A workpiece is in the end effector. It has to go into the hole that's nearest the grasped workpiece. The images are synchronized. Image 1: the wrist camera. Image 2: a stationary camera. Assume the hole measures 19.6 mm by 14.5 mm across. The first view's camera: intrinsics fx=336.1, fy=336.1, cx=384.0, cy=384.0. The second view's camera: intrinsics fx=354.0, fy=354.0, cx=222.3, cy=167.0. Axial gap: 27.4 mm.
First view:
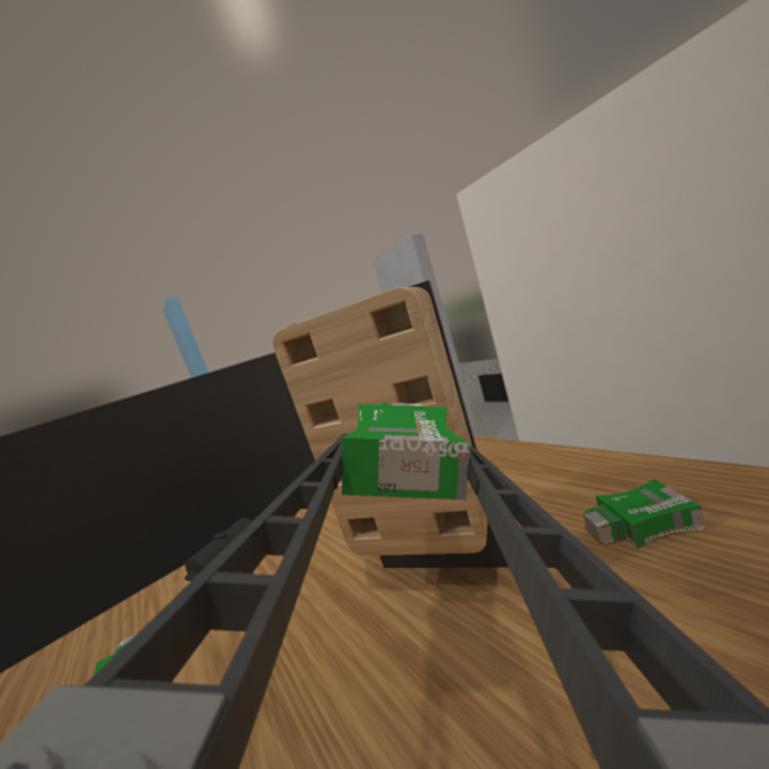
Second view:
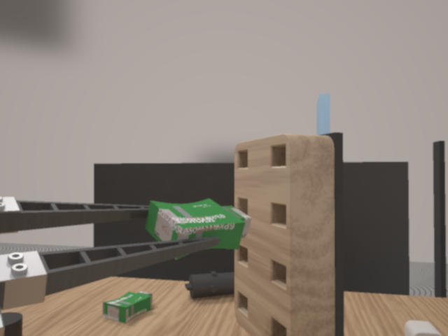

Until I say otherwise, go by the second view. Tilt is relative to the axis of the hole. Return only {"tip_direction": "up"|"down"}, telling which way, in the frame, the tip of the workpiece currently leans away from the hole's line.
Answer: {"tip_direction": "up"}

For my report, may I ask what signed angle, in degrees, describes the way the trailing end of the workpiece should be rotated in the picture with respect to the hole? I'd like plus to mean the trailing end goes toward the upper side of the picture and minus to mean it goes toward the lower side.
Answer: +2°

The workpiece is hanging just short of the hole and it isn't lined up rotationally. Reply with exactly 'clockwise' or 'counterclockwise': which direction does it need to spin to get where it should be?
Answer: counterclockwise

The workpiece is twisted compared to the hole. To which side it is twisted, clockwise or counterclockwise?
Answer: Clockwise

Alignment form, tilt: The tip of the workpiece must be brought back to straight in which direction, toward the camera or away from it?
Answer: The tip must be brought back 18° toward the camera.

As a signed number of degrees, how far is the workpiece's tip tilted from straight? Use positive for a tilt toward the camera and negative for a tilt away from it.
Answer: -18°
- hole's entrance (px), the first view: (413, 393)
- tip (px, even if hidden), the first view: (401, 415)
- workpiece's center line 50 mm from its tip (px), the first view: (403, 455)
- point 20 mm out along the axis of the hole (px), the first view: (403, 405)
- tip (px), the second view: (242, 220)
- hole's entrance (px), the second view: (278, 214)
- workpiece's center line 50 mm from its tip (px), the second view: (178, 226)
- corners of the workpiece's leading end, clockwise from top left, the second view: (236, 208), (251, 218), (247, 233), (233, 223)
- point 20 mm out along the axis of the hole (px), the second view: (252, 216)
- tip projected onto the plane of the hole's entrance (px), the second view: (278, 219)
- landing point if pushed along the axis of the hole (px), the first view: (414, 398)

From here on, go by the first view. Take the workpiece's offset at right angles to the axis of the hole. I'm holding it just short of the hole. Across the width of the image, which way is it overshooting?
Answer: To the right.

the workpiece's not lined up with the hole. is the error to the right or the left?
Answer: to the right
